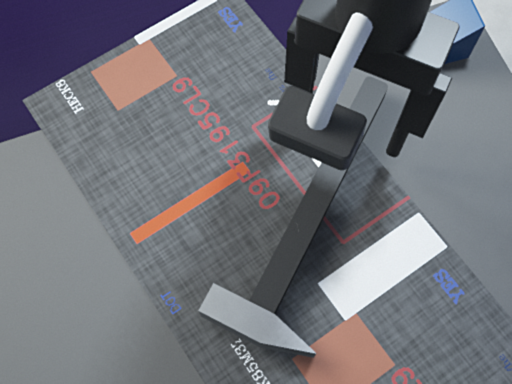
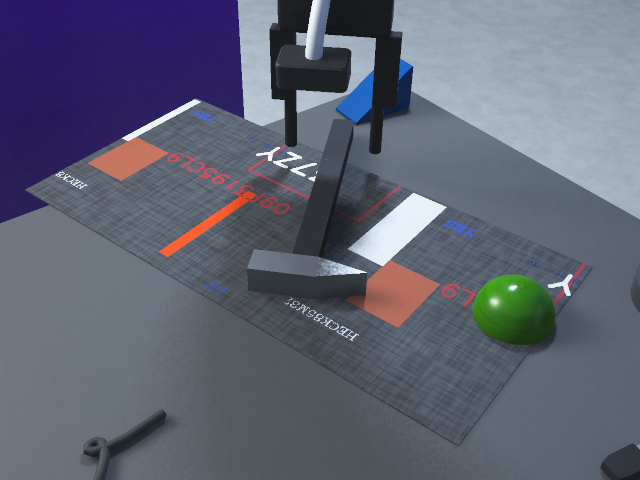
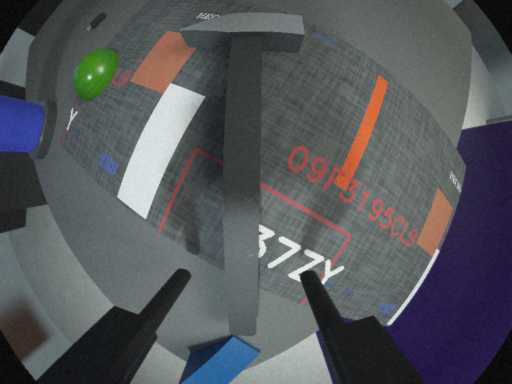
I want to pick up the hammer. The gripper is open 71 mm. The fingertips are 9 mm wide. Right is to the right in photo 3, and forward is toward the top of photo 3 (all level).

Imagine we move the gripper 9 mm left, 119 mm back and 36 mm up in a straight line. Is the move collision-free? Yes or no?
Yes
